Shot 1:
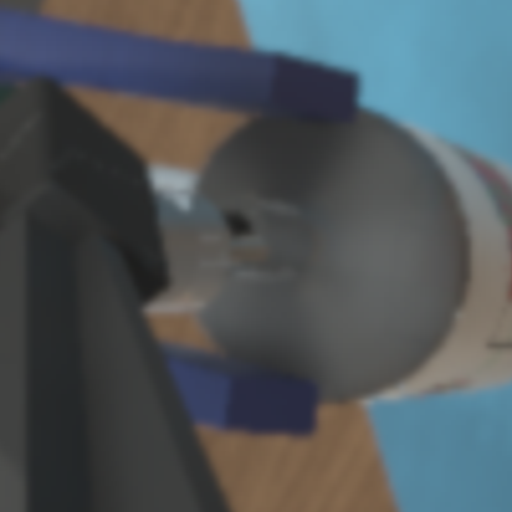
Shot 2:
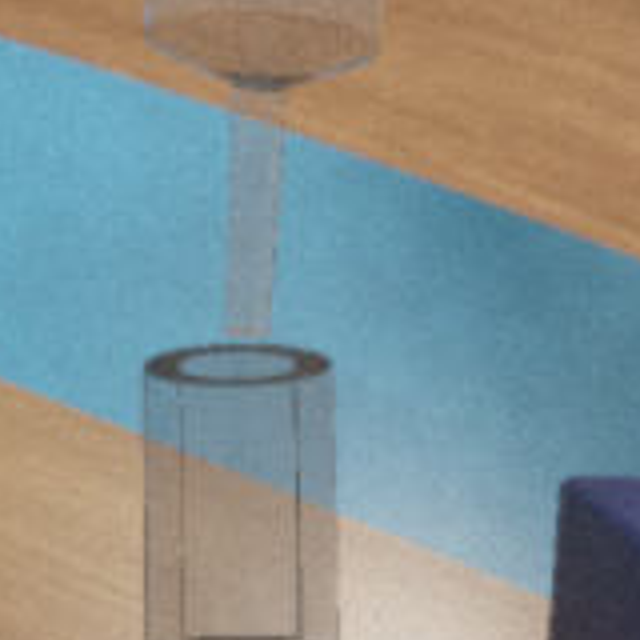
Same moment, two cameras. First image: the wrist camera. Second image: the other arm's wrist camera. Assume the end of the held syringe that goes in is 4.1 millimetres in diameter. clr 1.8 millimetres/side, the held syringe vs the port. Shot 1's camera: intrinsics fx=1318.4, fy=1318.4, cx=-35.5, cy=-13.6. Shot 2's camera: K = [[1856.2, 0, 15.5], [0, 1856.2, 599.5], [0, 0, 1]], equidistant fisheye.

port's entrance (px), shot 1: (229,234)
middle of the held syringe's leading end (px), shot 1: (259,250)
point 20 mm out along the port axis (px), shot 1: (171,225)
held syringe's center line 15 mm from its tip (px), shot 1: (204,249)
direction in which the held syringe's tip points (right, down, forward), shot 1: [0.69, 0.15, 0.71]
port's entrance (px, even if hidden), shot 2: (237,365)
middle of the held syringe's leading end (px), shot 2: (245,333)
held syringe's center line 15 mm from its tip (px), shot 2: (257,126)
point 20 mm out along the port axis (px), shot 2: (229,83)
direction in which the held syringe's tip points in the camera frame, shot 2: [-0.07, 1.00, 0.02]
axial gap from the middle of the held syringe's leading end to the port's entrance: 4.0 mm
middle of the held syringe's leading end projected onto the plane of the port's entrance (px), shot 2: (247,388)
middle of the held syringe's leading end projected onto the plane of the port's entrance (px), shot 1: (270,251)

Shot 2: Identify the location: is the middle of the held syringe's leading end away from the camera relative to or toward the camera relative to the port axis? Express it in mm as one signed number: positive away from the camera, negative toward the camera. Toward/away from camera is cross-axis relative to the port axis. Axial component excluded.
+7.2

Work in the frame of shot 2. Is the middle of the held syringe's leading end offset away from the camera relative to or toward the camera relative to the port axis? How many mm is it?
7.2 mm away

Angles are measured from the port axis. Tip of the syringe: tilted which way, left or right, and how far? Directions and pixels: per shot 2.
4.9° to the left

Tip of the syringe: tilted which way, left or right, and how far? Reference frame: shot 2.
4.9° to the left

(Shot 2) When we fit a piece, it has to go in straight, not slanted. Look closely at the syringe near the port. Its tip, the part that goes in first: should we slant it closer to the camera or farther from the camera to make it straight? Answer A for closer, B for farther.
A

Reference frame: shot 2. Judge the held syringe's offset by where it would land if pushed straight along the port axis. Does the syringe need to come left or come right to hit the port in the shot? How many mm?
Left, 0.6 mm

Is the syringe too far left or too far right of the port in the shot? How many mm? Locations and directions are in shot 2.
Right, 0.6 mm
